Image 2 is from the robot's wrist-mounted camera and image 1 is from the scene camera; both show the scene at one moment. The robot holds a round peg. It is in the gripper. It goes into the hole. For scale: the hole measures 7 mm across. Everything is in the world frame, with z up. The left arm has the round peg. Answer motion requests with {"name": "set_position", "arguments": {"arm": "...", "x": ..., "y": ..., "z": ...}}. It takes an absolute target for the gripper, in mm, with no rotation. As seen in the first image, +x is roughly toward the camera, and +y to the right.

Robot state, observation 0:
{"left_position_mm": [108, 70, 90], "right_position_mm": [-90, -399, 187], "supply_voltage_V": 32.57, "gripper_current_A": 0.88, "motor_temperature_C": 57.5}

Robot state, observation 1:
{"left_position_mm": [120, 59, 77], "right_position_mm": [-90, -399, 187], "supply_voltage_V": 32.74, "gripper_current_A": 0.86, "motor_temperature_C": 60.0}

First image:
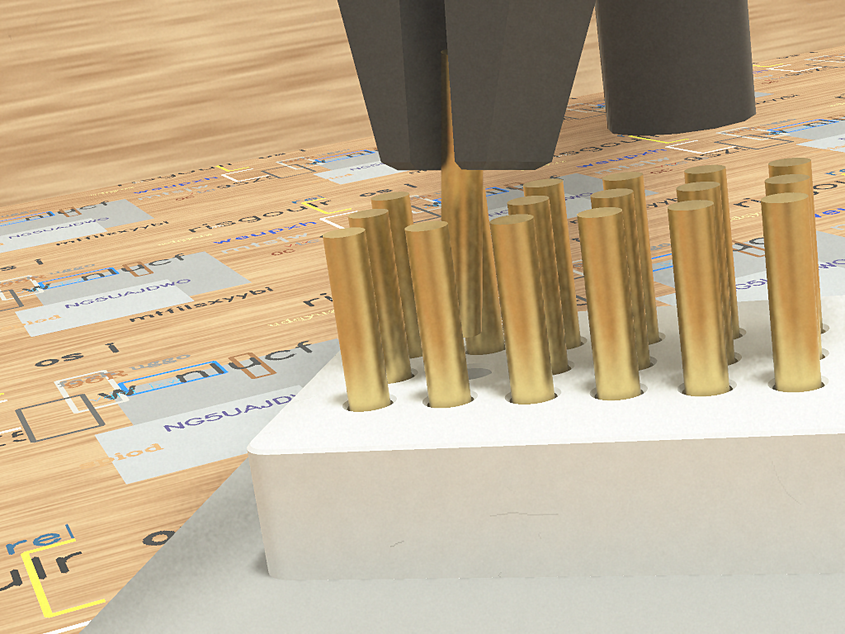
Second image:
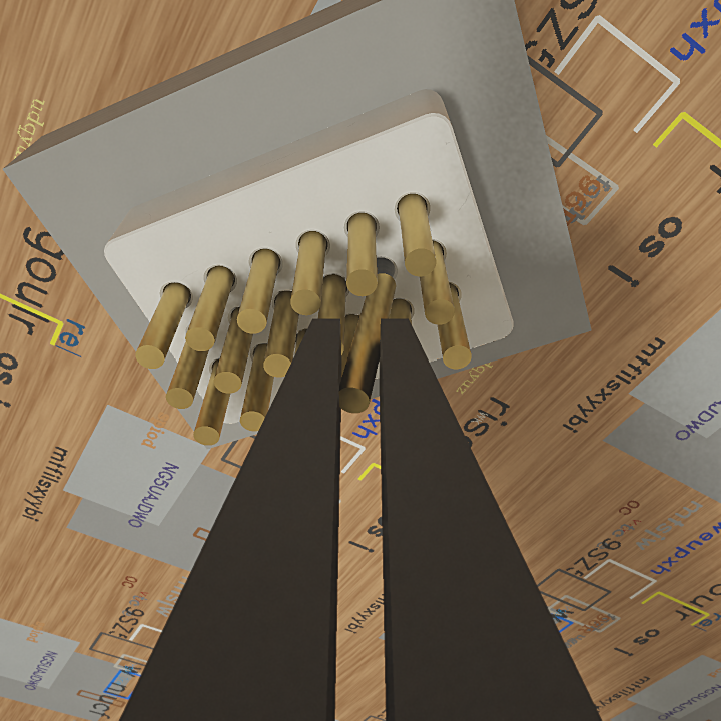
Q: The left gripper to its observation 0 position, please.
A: {"name": "set_position", "arguments": {"arm": "left", "x": 108, "y": 70, "z": 90}}
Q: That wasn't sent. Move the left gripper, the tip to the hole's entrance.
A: {"name": "set_position", "arguments": {"arm": "left", "x": 120, "y": 59, "z": 70}}
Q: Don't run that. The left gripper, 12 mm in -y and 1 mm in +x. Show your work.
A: Now at [120, 59, 77]
Move by [1, -12, 0]
x: 120 + 1 = 121
y: 59 - 12 = 47
z: 77 + 0 = 77
Final answer: {"name": "set_position", "arguments": {"arm": "left", "x": 121, "y": 47, "z": 77}}
